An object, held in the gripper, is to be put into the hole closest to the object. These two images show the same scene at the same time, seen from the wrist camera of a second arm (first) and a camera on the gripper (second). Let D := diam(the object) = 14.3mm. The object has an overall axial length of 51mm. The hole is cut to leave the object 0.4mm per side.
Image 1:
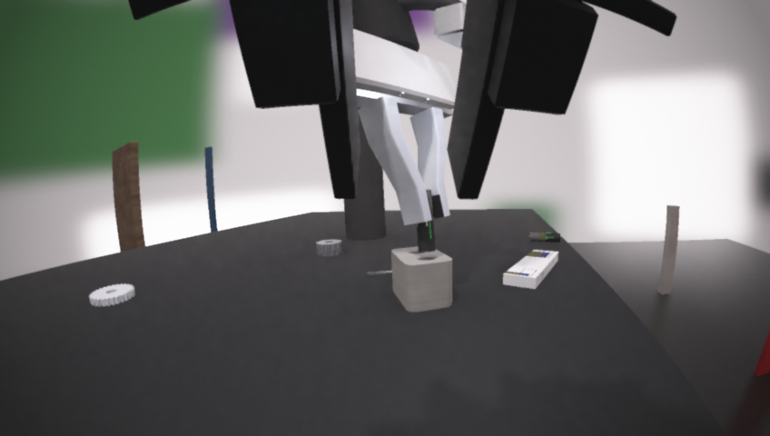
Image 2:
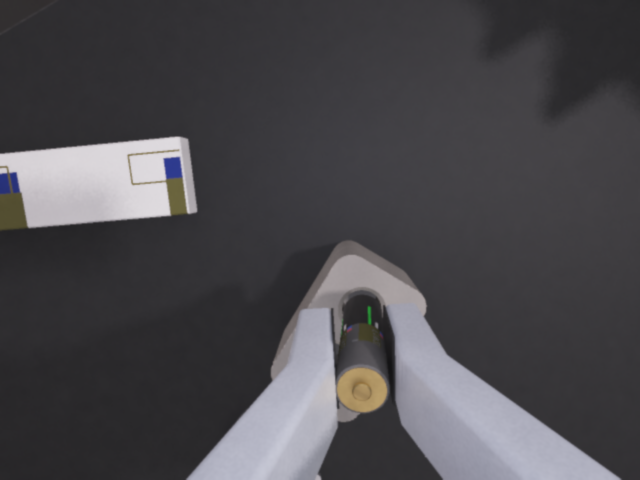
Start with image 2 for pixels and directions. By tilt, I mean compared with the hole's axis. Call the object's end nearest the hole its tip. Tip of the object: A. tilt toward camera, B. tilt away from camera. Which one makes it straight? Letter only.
B
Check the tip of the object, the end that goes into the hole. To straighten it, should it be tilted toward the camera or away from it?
Away from it
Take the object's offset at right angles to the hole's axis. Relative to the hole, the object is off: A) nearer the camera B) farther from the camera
A
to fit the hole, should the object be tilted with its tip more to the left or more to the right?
left
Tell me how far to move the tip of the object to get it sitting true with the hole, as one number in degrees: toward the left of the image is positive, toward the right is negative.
5°
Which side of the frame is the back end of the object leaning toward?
Left
